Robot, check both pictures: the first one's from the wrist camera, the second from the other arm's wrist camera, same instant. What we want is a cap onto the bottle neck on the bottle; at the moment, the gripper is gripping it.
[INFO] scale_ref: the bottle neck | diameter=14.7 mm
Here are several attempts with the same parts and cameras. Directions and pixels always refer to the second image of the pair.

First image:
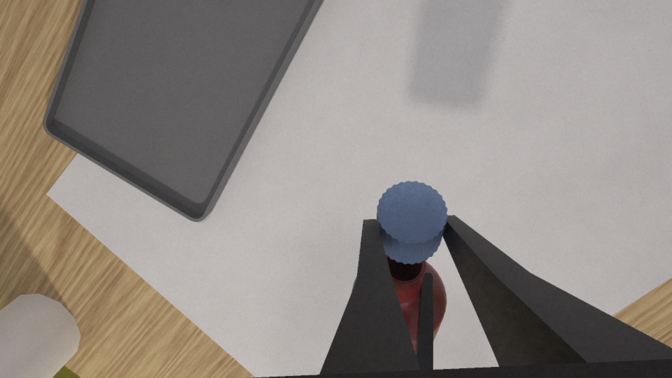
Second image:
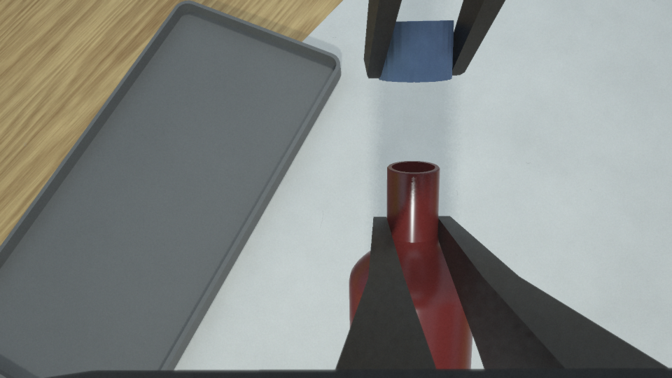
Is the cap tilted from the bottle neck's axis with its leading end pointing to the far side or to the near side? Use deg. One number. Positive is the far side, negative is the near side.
0
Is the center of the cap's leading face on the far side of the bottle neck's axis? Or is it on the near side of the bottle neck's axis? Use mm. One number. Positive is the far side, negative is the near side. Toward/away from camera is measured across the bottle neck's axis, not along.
0
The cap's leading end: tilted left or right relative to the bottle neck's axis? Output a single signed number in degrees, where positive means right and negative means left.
0
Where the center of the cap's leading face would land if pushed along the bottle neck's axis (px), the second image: [413, 166]

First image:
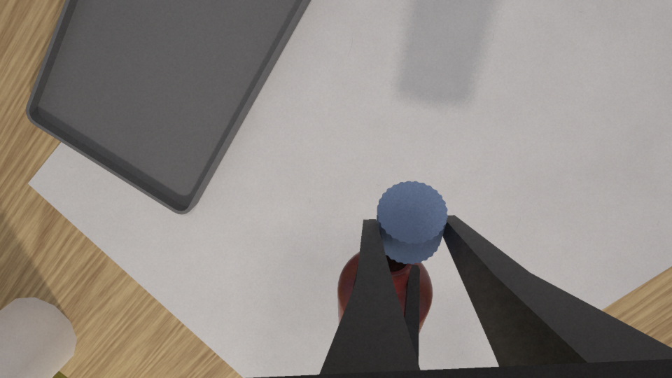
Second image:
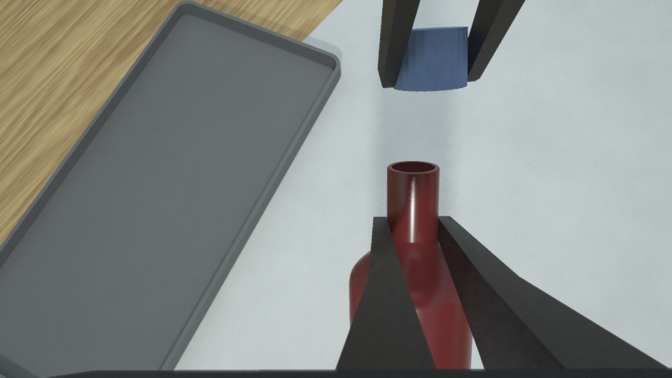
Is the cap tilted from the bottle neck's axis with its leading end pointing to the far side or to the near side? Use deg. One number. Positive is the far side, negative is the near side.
1
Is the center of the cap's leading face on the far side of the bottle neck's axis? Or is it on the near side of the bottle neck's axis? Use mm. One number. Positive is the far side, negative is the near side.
-2
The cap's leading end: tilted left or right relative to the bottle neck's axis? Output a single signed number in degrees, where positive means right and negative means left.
2
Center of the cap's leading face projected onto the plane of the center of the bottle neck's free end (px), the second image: [427, 168]
